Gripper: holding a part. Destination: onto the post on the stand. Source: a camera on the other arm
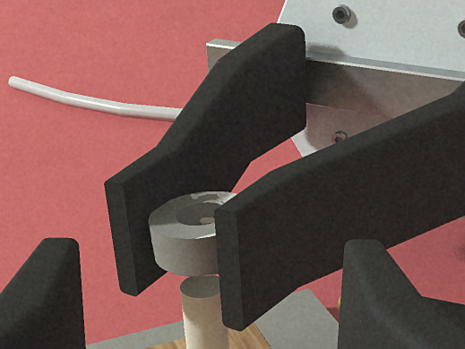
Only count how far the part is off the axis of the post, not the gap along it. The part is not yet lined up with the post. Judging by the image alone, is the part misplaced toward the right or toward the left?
Toward the right
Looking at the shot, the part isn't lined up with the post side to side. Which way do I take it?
Left
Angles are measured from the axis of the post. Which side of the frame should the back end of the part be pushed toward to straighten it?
Right
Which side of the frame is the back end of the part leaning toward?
Left
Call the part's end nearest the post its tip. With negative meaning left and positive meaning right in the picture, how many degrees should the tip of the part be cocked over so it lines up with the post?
-2.9°
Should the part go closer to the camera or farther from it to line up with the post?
Farther
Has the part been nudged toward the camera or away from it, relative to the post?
Toward it
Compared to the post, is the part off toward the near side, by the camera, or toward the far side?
Toward the near side, 3.0 mm.
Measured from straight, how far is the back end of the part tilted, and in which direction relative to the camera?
2.2°, away from the camera
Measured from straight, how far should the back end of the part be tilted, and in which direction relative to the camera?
2.2°, toward the camera
